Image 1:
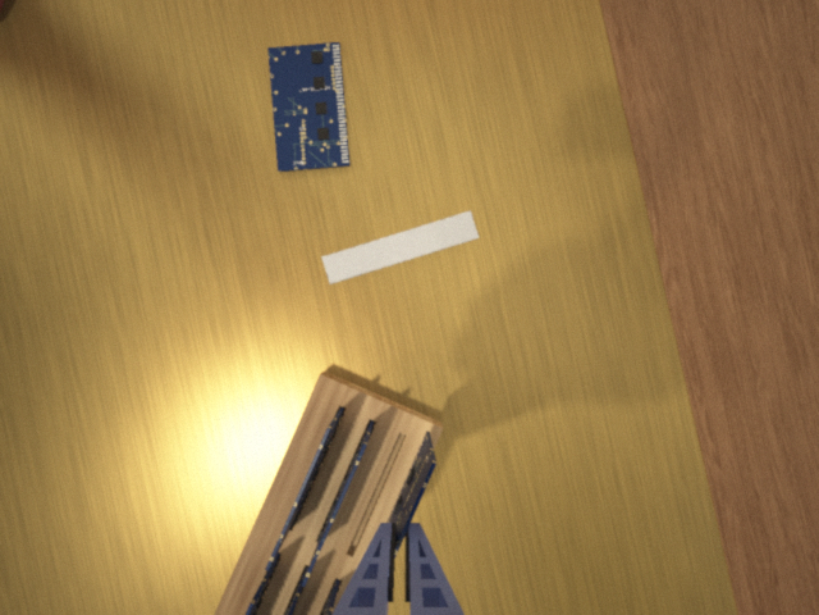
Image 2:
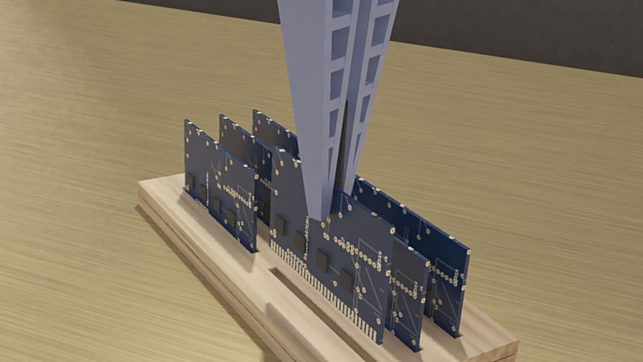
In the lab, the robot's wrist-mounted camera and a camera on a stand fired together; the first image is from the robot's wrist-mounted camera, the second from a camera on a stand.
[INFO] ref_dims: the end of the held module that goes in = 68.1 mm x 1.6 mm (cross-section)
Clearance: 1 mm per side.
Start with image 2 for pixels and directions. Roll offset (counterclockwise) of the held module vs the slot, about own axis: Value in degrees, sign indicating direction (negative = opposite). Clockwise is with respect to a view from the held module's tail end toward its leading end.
0
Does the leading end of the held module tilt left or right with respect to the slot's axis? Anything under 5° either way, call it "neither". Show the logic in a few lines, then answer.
Leading end at [320, 291]
20 mm back along its center line: [324, 237]
If it were straight, that would be at [323, 237]
The difference has a component of 0.2 px right
At about 3.11 px/mm, that's 0.2 / 3.11 = 0.1 mm
Its tail end leans asin(0.1 / 20) = 0° that way
Final answer: neither
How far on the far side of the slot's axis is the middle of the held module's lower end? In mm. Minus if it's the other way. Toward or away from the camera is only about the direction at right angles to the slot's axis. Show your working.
Image 2: leading end at [320, 291], slot at [319, 312]
Image 1: leading end at [399, 496], slot at [376, 494]
Let g be the gap along the axis, d the offset away from image 2's camera, and s the offset to the right in image 2
s ≈ -0.2 mm
In image 2 it looks 6.8 mm out along the axis: 0.84 g + 0.55 d = 6.8
In image 1 it looks 11.2 mm across the axis (right is positive): -0.75 d - 0.66 s = 11.2
Solving: g = 17.8 mm, d = -14.8 mm
Final answer: -14.8
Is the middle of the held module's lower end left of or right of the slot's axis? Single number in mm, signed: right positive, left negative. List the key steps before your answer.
Leading end at [320, 291], slot at [319, 312]
Gap along the axis ≈ 17.7 mm
Pushed straight in, it lands at [317, 335]
Its miss has a component of 0.6 px left
Scale that way ≈ 2.87 px/mm
Offset = 0.6 / 2.87 = 0.2 mm
Final answer: -0.2
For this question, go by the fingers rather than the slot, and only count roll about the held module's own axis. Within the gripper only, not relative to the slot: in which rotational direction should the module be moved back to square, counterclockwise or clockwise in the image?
Counterclockwise
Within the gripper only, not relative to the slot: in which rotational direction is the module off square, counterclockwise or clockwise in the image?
Clockwise
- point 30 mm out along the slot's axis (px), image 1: [371, 526]
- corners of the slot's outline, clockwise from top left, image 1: [400, 432], [406, 435], [352, 557], [346, 554]
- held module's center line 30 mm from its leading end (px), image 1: [398, 531]
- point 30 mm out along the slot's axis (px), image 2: [324, 237]
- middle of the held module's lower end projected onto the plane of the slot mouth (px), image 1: [400, 480]
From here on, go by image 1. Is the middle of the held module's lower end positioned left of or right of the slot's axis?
right
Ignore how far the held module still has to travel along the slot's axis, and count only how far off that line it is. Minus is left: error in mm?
11.8 mm
